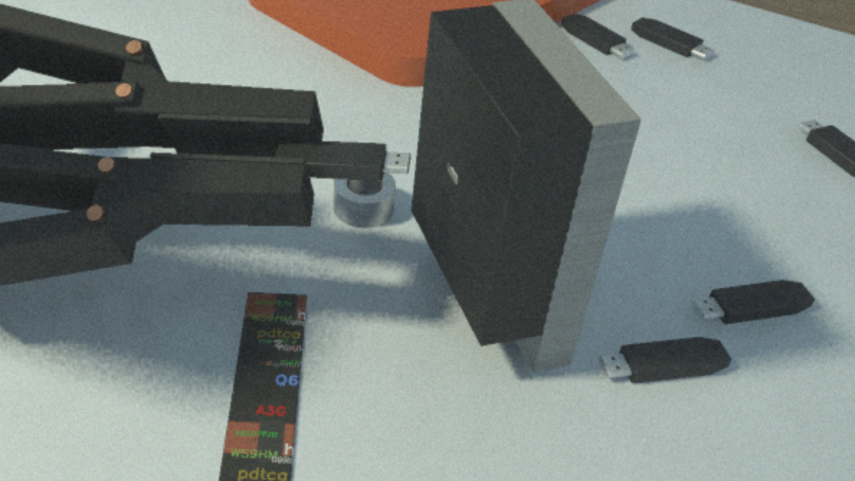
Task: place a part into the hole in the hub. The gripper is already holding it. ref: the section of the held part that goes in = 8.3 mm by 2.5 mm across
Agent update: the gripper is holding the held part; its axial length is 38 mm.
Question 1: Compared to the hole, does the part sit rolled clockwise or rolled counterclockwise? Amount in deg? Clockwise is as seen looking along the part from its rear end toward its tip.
0°
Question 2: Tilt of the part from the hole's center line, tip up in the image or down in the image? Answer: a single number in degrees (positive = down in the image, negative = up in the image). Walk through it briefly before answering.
Tip at (409, 163)
30 mm back along its center line: (304, 158)
If it were straight, that would be at (305, 177)
The difference has a component of 20.0 px up in the image
At about 3.61 px/mm, that's 20.0 / 3.61 = 5.5 mm
Its rear end leans asin(5.5 / 30) = 11° that way, so its tip points down in the image
Answer: +11
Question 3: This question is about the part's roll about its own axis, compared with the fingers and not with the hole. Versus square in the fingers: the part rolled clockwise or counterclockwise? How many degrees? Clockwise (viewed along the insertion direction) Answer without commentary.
Counterclockwise, 24°
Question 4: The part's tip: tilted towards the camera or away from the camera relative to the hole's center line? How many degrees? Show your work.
If it were straight, the part would be seen about 73° from end-on
It's seen about 94° from end-on
Its rear end leans 94 - 73 = 21° away from the camera, so its tip points towards the camera
Answer: Towards, 21°
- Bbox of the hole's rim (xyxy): [447, 162, 457, 184]
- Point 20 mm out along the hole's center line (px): (384, 183)
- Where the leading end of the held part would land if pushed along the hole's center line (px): (451, 157)
